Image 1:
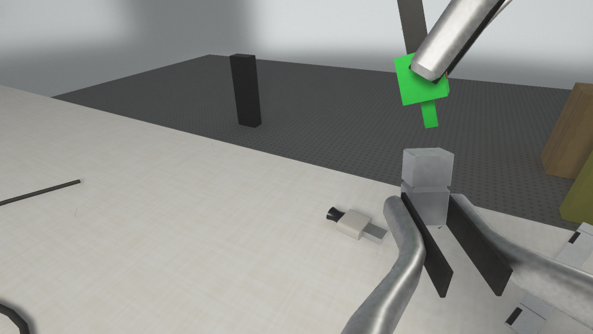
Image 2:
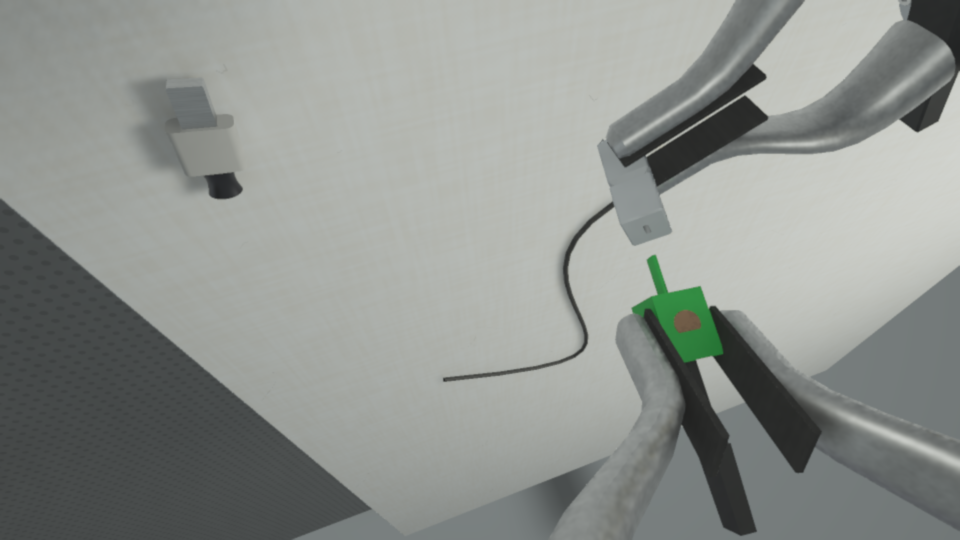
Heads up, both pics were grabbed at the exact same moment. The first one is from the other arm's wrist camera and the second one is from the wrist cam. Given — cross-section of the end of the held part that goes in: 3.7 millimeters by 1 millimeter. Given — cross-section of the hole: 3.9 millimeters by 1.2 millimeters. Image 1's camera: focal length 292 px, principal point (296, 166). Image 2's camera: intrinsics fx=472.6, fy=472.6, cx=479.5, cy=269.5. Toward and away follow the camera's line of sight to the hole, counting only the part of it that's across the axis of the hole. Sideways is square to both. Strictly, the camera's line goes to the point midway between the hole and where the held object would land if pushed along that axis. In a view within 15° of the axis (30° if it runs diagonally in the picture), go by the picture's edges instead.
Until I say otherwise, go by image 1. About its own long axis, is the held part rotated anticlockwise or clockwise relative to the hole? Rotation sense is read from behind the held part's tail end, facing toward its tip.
Clockwise
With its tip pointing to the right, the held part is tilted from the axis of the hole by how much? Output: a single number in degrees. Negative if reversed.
+14
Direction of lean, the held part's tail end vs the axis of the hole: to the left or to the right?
Left
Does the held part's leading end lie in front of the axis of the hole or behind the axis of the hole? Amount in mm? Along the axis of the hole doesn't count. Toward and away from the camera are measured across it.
Behind, 1 mm
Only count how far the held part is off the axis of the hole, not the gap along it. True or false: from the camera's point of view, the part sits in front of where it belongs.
False
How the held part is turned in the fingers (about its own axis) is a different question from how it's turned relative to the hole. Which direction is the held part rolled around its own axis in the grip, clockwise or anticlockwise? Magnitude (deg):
Clockwise, 2°
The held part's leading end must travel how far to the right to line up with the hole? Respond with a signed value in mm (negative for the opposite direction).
0
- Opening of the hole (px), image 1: (427, 150)
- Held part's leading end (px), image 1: (431, 127)
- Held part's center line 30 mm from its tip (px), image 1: (412, 20)
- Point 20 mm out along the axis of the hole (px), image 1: (434, 81)
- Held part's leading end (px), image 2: (650, 257)
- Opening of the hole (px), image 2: (647, 229)
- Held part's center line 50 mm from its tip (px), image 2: (736, 519)
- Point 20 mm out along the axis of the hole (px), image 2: (674, 315)
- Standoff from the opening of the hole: 7 mm
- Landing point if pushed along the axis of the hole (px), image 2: (642, 228)
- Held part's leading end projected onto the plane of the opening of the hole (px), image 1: (429, 150)
